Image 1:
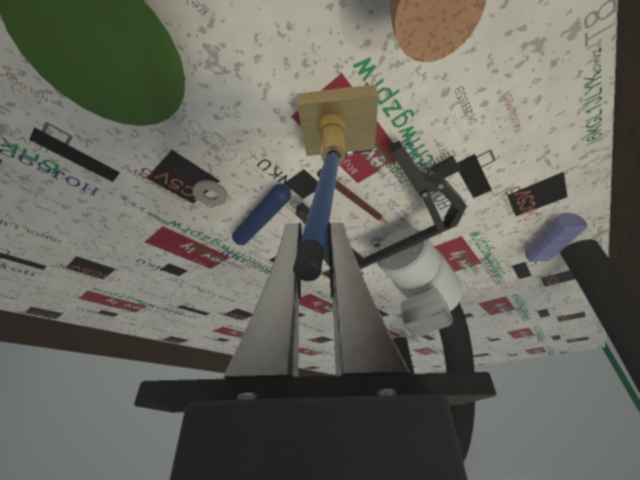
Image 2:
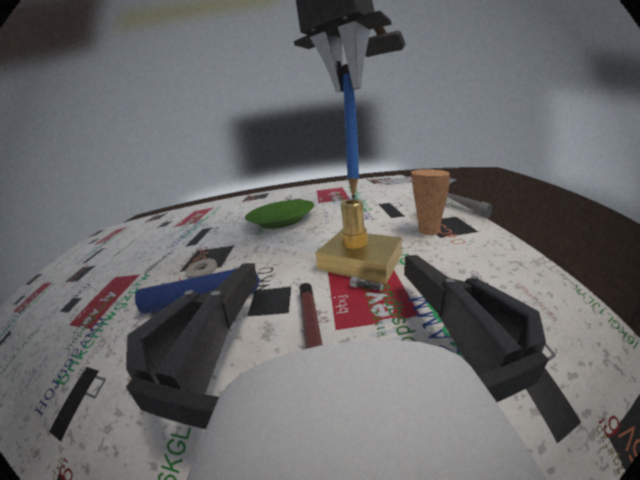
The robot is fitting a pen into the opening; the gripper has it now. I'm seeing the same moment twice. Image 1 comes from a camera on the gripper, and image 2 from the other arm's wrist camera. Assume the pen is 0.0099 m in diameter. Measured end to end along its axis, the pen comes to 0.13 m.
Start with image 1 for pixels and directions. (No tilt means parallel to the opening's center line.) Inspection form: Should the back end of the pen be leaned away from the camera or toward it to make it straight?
The back end should be leaned 21° away from the camera.

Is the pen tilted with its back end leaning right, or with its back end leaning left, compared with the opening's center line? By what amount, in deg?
6° left

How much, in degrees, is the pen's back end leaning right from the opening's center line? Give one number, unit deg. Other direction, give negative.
-6

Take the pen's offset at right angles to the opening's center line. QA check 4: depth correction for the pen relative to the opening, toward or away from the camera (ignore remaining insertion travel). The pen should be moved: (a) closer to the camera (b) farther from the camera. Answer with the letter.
b

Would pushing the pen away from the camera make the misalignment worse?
No

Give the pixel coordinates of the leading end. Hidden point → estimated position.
(333, 152)

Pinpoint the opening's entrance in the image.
(333, 156)

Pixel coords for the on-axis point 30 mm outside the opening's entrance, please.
(335, 185)

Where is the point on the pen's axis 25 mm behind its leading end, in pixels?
(330, 164)

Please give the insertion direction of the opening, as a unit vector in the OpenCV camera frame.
[-0.02, -0.82, 0.57]

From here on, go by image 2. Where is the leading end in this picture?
(353, 200)

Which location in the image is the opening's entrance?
(351, 202)

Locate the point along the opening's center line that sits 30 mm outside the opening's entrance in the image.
(348, 164)

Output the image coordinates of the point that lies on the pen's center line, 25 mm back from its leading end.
(352, 170)

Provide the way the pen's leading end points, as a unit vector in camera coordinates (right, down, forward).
[0.01, 1.00, 0.07]

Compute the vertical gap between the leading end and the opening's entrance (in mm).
0.3

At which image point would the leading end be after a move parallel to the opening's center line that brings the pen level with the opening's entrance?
(353, 200)

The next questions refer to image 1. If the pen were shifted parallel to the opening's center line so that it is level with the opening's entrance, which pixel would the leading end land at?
(333, 152)
